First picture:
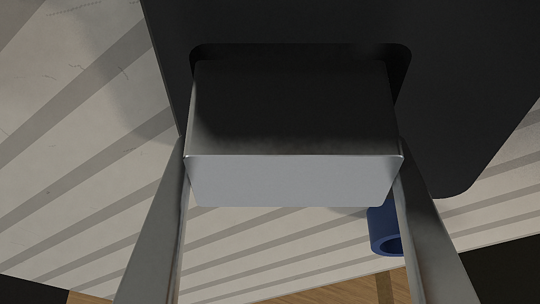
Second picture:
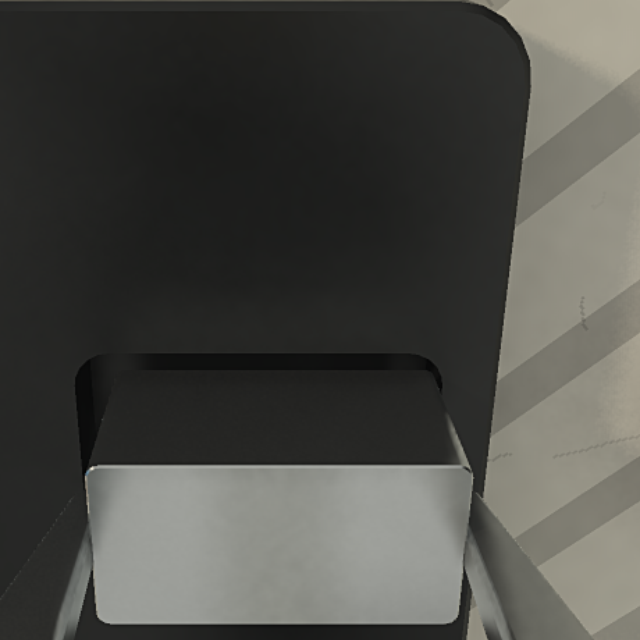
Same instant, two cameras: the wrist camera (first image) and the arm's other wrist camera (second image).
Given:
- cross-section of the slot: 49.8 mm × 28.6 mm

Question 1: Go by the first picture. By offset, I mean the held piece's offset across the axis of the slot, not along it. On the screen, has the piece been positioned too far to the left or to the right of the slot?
It has been positioned too far to the left.
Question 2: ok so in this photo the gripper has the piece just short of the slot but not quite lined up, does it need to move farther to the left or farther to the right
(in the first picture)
farther to the right
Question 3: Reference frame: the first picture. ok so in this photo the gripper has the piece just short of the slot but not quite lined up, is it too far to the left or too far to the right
too far to the left
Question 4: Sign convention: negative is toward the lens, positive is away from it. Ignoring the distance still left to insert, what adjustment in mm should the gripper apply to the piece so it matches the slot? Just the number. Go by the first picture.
-1.0
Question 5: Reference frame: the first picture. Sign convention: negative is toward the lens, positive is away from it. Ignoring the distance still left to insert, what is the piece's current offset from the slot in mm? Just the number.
1.0
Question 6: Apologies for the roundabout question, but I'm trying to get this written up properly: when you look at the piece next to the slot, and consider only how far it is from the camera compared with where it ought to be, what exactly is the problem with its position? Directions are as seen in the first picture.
It's too far from the camera
